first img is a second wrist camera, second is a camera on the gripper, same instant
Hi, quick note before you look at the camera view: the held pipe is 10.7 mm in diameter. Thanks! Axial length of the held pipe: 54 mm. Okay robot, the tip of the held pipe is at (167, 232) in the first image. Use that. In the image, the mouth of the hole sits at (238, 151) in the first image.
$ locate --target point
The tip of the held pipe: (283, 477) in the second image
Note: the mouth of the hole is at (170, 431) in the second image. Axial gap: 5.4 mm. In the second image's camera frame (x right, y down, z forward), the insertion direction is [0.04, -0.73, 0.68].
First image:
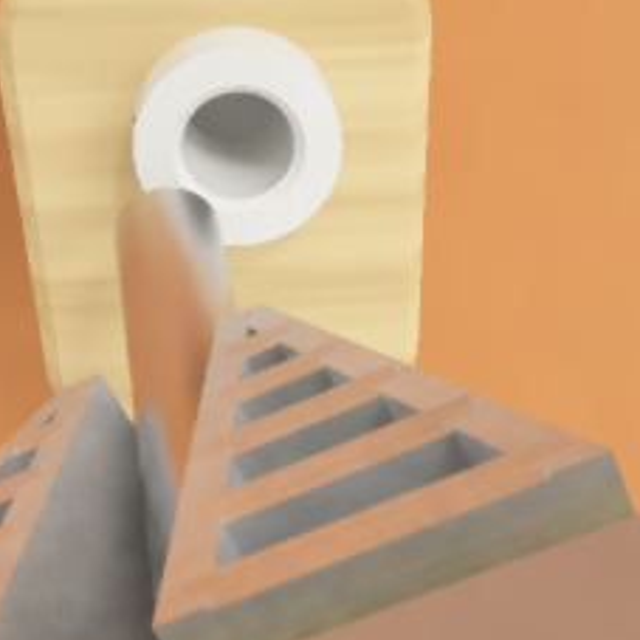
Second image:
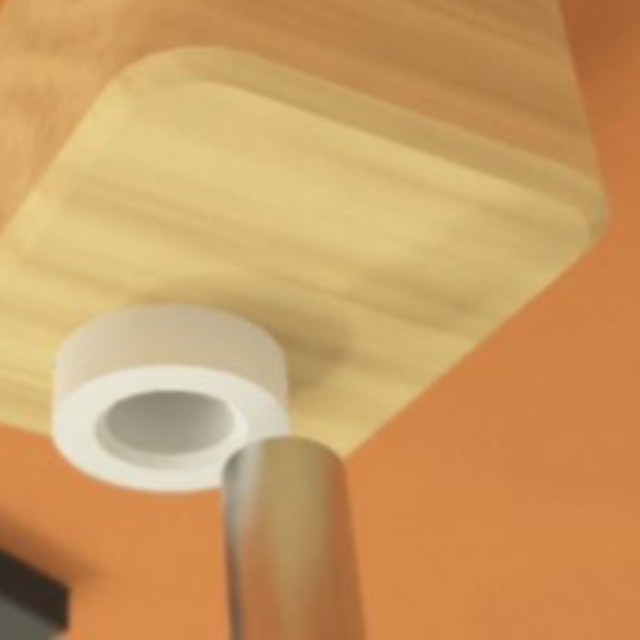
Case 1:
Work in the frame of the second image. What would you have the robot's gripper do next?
Tilt the held pipe's tail end 10 degrees farther from the camera, pivoting on its tip. Shift the held pipe 10 mm left and 1 mm farther from the camera. Then push it straight in.
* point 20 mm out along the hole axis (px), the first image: (250, 239)
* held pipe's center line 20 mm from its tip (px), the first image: (188, 361)
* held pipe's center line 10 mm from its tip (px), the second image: (292, 576)
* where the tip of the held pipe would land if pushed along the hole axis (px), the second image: (279, 421)
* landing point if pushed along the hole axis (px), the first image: (167, 209)
